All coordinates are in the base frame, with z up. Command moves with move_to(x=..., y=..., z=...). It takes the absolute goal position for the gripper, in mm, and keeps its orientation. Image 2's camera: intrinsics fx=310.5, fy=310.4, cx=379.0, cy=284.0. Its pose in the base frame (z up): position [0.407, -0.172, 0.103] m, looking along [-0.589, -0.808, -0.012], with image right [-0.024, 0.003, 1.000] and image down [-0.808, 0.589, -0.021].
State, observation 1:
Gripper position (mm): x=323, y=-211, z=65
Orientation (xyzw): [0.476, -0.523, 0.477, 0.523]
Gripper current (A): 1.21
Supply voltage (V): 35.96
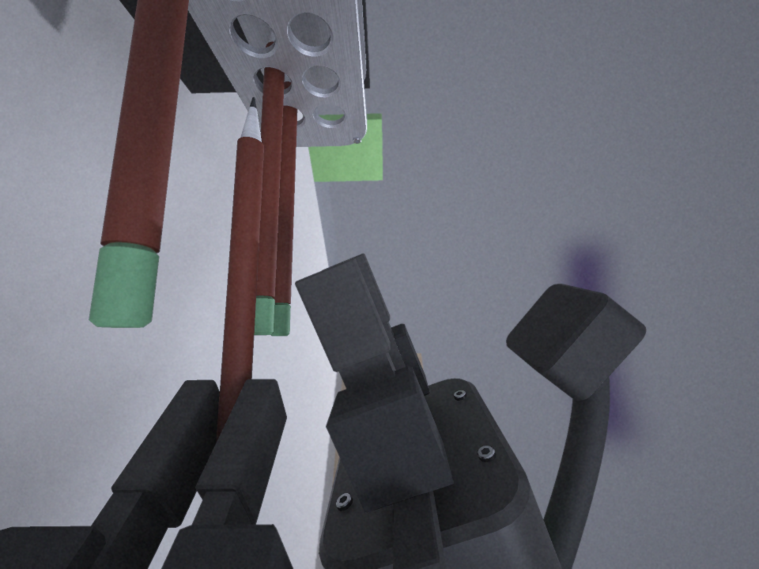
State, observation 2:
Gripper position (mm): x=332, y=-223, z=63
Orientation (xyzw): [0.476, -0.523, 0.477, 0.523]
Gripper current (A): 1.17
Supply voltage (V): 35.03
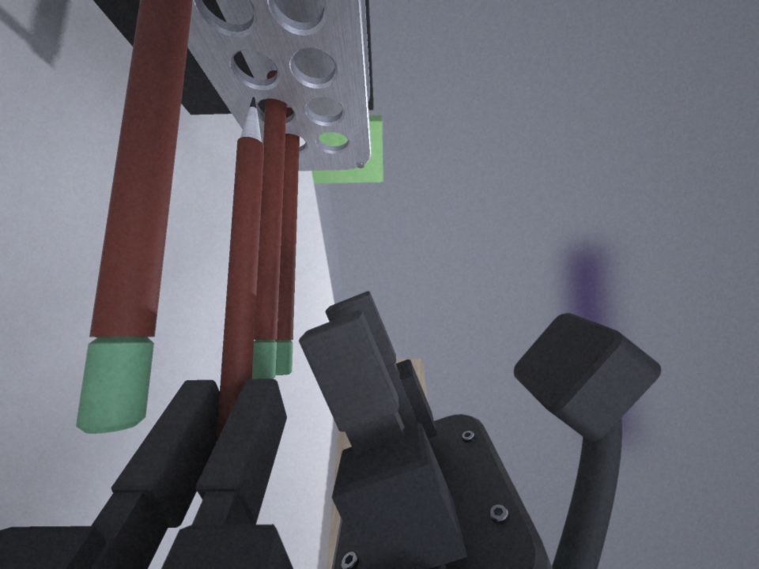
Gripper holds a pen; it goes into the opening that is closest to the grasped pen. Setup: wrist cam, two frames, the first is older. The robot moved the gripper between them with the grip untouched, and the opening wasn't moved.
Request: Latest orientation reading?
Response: [0.476, -0.523, 0.477, 0.523]
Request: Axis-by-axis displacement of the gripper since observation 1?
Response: x=9, y=-12, z=-2
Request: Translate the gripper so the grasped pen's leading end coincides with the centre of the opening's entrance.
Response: move_to(x=339, y=-229, z=63)
